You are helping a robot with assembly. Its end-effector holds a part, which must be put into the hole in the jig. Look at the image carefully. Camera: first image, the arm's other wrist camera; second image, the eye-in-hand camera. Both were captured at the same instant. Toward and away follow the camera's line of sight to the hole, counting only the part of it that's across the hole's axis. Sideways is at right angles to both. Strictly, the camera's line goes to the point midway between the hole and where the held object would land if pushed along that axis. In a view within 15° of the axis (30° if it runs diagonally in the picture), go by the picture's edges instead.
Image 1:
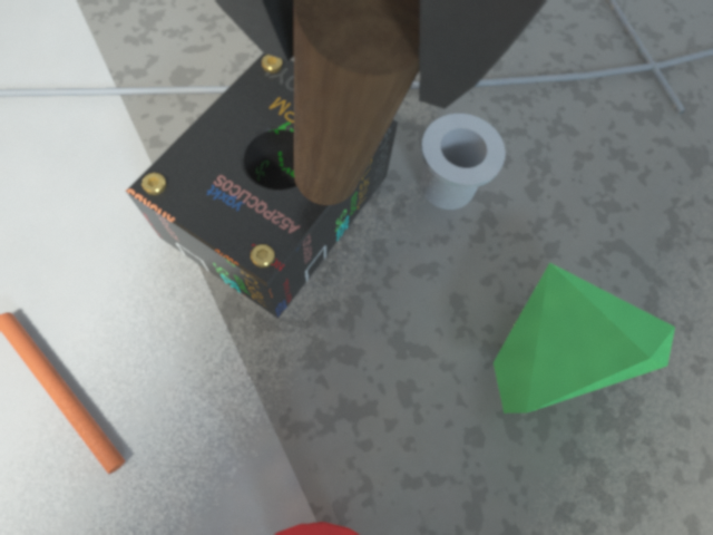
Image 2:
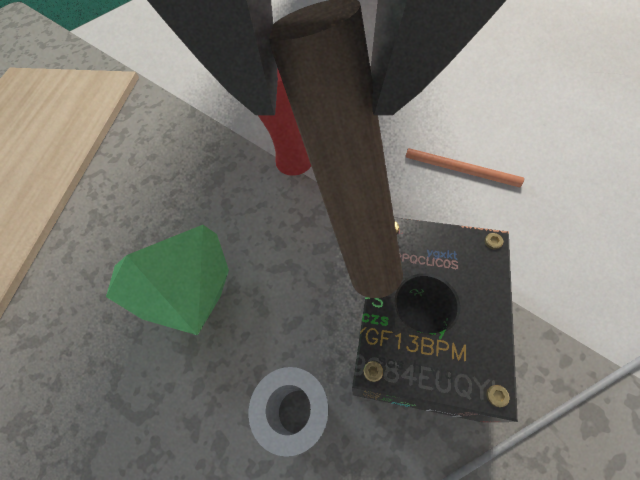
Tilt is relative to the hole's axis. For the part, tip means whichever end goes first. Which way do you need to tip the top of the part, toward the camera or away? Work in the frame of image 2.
toward
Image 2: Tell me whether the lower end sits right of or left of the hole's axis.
Left
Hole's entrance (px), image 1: (279, 157)
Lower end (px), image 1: (326, 173)
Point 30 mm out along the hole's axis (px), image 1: (267, 78)
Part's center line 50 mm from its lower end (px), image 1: (348, 87)
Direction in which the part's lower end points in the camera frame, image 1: [-0.13, 0.07, 0.99]
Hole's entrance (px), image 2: (427, 303)
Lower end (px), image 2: (376, 276)
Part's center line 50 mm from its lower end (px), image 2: (340, 133)
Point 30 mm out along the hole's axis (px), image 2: (449, 265)
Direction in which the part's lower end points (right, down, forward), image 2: [0.26, 0.65, 0.71]
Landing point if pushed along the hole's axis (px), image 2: (374, 288)
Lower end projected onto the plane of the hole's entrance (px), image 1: (326, 195)
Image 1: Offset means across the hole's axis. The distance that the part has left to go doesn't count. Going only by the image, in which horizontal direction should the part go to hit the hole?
Leftward
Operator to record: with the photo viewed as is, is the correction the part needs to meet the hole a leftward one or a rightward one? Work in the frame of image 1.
Leftward
